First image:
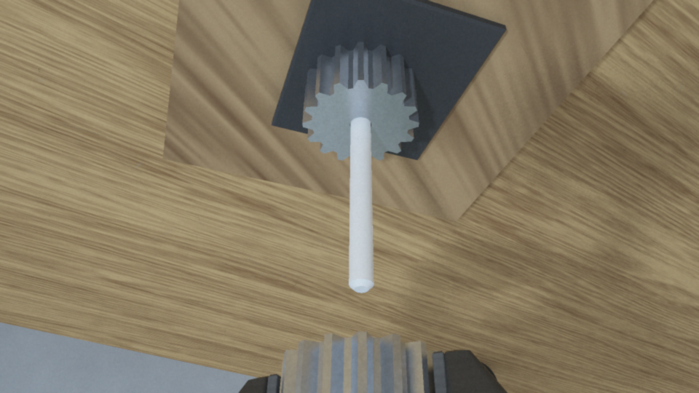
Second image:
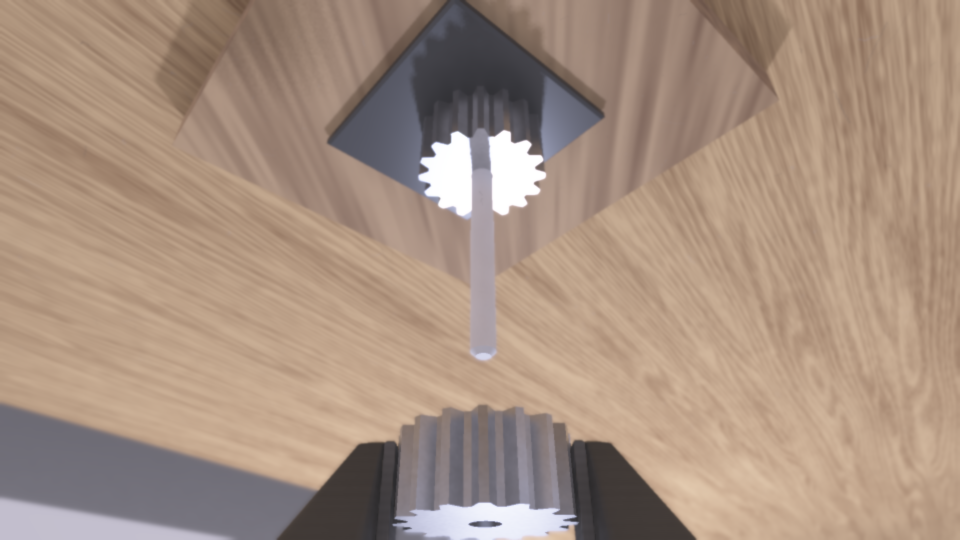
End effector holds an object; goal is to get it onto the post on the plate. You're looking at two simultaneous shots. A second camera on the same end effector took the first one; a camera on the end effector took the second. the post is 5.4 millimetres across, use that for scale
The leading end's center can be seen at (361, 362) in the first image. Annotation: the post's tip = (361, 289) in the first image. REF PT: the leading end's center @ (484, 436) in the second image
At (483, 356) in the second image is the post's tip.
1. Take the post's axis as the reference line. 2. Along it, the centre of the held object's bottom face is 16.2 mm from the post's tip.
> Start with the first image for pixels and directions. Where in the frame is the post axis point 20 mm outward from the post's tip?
(361, 381)
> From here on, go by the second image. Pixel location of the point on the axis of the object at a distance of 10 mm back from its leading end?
(484, 492)
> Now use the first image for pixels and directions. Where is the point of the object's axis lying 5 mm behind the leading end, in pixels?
(361, 388)
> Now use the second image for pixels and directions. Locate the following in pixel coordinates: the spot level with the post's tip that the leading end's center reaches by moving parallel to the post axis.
(483, 356)
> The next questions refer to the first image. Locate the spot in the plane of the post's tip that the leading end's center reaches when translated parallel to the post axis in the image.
(361, 289)
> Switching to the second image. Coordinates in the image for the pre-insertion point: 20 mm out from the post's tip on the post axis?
(484, 456)
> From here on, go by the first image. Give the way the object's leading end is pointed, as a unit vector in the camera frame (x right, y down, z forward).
[0.01, -0.80, 0.60]
